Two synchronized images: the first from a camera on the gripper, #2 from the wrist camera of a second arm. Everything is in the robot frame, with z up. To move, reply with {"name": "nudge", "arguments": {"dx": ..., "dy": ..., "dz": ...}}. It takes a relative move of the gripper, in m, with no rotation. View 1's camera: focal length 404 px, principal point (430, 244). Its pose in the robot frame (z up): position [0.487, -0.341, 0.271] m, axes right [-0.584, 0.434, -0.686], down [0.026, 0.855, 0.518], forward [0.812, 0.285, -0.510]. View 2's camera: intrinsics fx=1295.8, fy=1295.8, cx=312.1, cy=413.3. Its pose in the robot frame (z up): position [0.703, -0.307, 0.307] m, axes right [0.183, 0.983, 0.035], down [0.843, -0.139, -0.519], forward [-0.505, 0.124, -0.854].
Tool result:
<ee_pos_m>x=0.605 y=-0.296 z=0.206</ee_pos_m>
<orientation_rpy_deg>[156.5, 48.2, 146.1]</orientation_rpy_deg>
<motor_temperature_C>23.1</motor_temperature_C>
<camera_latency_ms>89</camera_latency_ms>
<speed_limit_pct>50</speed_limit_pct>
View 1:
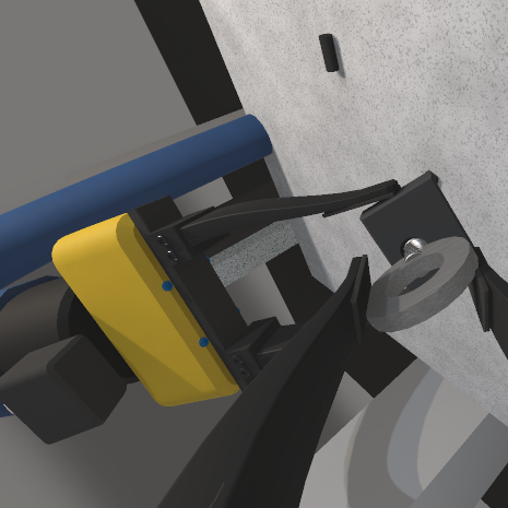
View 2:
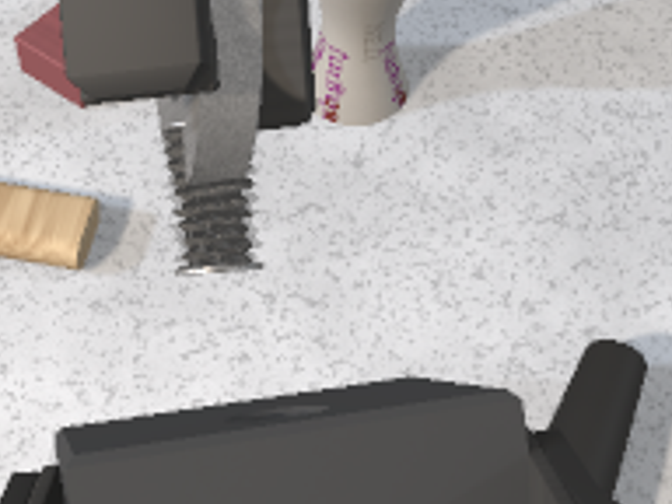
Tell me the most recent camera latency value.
89 ms
